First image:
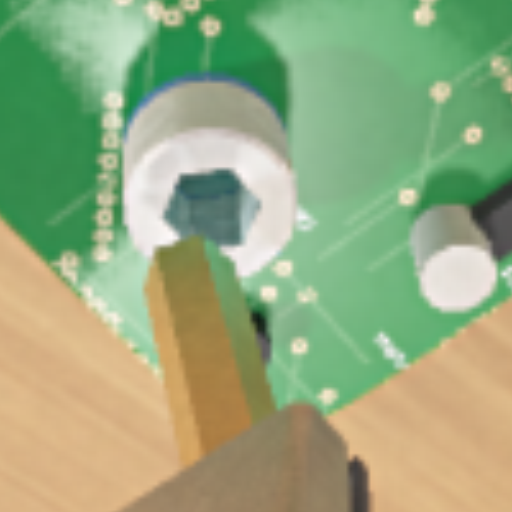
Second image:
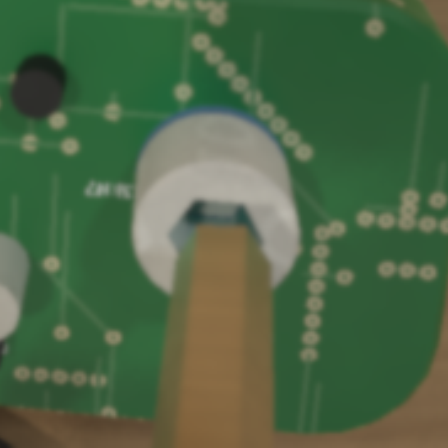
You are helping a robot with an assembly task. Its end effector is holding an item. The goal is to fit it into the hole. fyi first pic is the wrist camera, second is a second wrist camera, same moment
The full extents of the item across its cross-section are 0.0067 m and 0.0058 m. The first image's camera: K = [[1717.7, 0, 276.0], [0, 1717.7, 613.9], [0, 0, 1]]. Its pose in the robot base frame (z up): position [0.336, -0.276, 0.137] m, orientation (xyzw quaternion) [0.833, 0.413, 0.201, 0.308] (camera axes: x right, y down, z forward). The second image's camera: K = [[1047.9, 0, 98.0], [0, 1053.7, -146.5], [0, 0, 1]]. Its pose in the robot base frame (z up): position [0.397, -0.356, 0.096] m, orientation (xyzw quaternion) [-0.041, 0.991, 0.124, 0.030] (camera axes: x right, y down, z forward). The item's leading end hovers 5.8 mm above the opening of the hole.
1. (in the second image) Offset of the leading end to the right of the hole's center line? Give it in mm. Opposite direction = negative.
+0.5
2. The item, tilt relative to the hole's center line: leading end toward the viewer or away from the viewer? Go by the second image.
toward
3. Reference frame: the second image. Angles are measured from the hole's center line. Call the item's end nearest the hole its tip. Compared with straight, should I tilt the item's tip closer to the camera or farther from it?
Farther from the camera.
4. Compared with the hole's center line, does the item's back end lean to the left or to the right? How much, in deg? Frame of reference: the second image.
left, 5°
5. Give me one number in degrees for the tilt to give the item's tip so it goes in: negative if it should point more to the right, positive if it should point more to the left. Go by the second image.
+5°
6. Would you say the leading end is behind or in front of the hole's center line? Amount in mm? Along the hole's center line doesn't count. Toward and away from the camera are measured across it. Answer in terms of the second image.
in front, 2.4 mm
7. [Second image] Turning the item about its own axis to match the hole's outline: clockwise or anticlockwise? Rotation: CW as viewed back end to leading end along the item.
clockwise
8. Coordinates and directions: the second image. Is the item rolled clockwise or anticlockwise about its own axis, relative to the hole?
anticlockwise
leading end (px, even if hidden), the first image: x=188, y=271
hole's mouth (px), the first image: x=211, y=211
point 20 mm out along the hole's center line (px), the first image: x=228, y=370
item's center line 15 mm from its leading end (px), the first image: x=220, y=400
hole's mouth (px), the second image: x=215, y=238
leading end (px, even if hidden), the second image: x=223, y=258
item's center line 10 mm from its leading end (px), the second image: x=216, y=366
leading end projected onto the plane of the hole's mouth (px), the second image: x=220, y=210
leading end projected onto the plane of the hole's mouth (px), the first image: x=184, y=228
